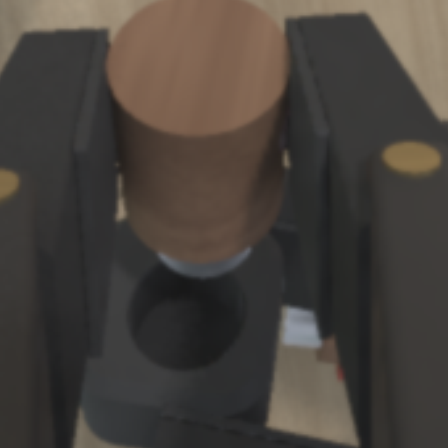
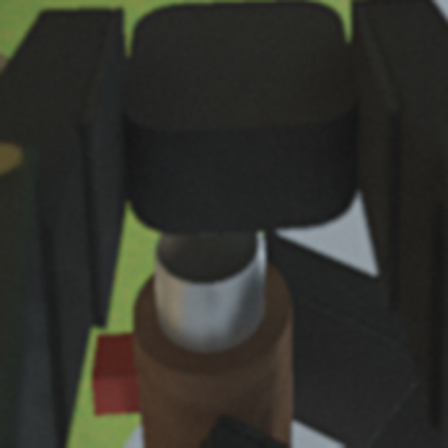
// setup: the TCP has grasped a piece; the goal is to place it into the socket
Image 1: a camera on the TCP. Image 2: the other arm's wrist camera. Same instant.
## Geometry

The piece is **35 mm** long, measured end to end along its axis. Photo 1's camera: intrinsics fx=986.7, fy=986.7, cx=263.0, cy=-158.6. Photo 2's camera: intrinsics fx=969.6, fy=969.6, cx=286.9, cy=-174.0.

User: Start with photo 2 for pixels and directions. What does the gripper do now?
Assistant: Shift the piece 6.1 mm right and 1.4 mm farther from the camera. Then slide it straight in.
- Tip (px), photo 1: (204, 230)
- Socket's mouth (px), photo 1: (186, 309)
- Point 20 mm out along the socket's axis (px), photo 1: (181, 228)
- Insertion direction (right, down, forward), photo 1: [-0.01, 0.79, 0.61]
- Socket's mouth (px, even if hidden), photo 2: (254, 171)
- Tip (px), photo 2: (208, 244)
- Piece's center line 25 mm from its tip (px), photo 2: (215, 391)
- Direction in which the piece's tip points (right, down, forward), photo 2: [-0.01, -0.94, -0.34]
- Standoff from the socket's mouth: 9.8 mm
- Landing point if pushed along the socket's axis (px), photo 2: (205, 181)
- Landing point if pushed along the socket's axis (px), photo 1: (206, 269)
